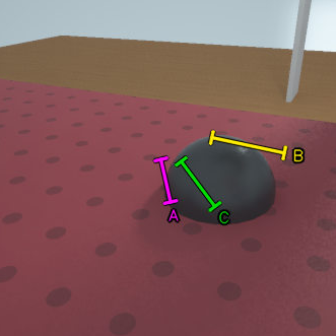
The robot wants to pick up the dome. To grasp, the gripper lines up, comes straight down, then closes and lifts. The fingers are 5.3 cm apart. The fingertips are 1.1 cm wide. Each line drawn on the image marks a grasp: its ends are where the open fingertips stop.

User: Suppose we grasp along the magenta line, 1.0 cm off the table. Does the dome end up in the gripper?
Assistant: No
